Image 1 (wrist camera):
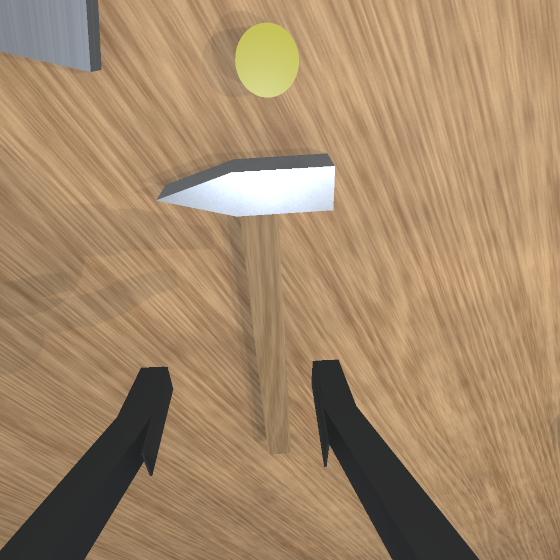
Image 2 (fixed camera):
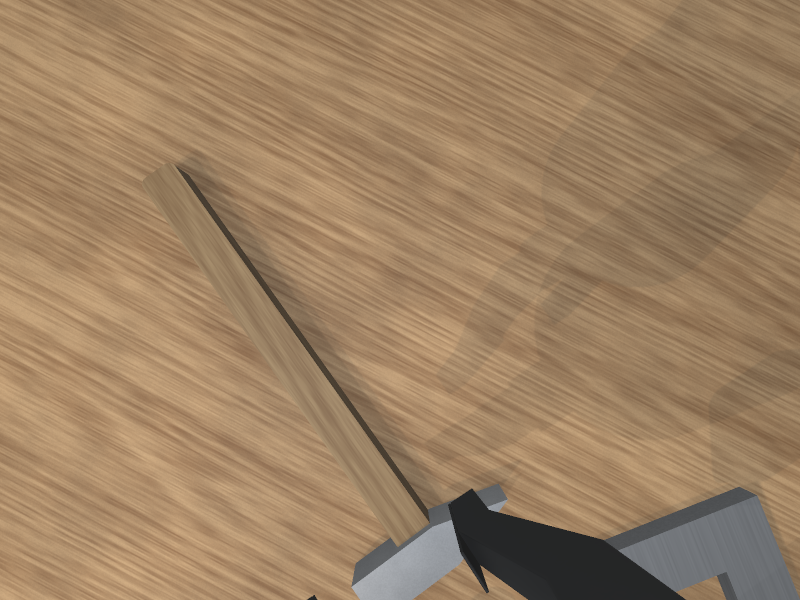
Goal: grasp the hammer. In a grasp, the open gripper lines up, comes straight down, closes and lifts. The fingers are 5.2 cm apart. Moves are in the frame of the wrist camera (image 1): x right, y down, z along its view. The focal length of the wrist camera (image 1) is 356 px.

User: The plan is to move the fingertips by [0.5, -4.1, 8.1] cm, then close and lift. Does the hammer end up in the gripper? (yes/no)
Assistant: yes
